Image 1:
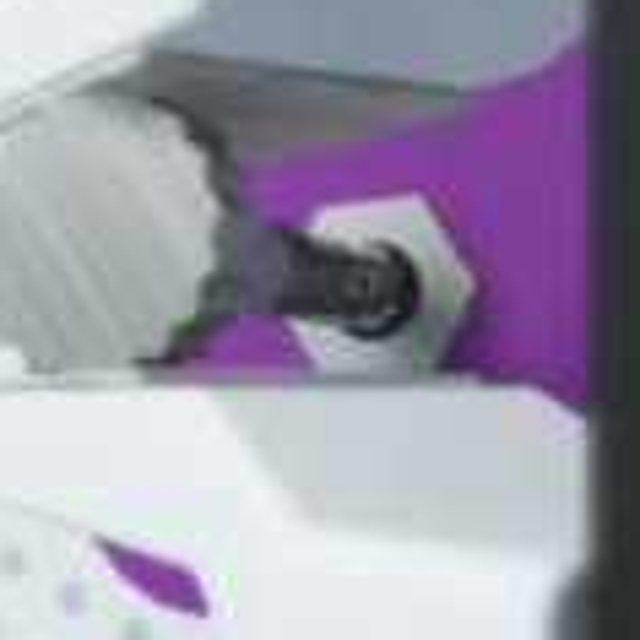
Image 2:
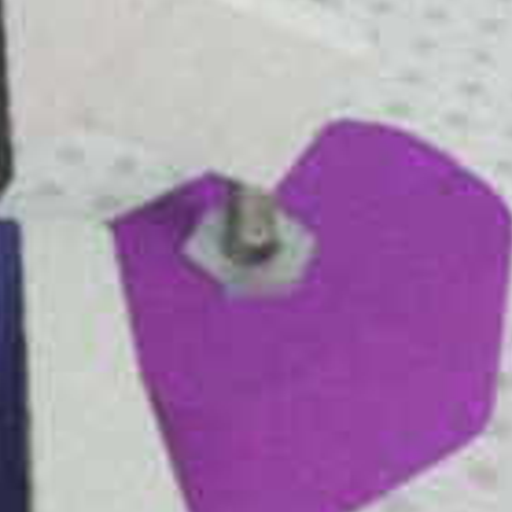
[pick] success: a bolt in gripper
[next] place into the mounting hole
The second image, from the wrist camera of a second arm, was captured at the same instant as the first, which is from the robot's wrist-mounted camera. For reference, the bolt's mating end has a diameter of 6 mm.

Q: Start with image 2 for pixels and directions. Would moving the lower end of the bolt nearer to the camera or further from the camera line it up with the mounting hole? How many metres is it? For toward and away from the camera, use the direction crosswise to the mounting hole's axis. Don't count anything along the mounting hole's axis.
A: further, 0.0001 m
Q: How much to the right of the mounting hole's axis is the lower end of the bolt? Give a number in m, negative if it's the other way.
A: -0.0001
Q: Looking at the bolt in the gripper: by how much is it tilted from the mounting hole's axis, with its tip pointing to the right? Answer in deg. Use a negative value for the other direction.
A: 0
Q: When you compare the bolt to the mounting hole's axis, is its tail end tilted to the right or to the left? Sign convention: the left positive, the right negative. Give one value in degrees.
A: 0
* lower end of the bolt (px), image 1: (362, 288)
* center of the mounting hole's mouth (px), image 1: (372, 291)
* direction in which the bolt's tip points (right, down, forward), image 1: [0.53, 0.00, 0.85]
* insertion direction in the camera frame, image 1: [0.53, 0.00, 0.85]
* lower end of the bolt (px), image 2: (249, 229)
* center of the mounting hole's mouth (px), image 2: (249, 244)
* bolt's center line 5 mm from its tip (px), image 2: (250, 195)
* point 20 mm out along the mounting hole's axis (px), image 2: (254, 105)
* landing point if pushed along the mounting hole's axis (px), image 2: (248, 245)
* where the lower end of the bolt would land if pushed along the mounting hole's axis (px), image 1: (374, 290)
